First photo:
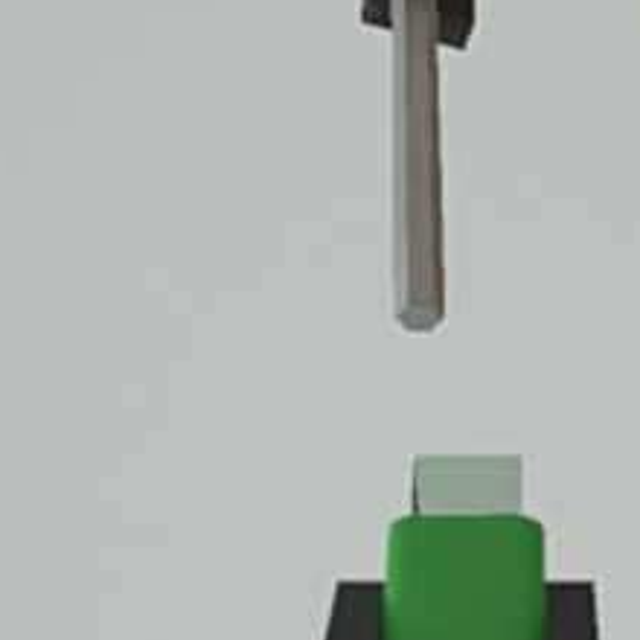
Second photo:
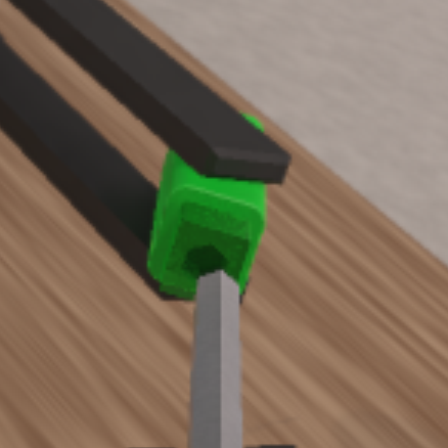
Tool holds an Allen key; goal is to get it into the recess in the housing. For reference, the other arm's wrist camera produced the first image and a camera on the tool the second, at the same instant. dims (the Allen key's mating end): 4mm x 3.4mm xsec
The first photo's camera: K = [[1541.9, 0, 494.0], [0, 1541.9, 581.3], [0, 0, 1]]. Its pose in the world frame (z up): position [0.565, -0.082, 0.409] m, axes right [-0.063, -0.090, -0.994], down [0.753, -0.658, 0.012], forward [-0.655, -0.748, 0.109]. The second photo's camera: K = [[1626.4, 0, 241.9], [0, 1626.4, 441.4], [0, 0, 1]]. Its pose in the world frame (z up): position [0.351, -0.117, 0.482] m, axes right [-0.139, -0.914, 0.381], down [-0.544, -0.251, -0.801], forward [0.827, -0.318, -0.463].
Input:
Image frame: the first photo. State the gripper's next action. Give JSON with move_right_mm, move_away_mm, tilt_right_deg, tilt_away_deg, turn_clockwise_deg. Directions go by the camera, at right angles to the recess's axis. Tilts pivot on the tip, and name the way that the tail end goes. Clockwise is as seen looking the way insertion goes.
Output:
{"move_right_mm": 4.0, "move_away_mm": -0.5, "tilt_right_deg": 3, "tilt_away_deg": 0, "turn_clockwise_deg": 5}
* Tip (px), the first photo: (419, 318)
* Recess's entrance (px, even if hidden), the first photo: (469, 483)
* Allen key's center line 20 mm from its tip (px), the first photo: (416, 134)
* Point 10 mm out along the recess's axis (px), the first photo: (471, 373)
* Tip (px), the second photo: (216, 291)
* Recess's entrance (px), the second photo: (204, 265)
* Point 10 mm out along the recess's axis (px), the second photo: (201, 307)
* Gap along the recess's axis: 15.5 mm
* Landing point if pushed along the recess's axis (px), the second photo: (219, 228)
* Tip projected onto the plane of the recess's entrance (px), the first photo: (412, 486)
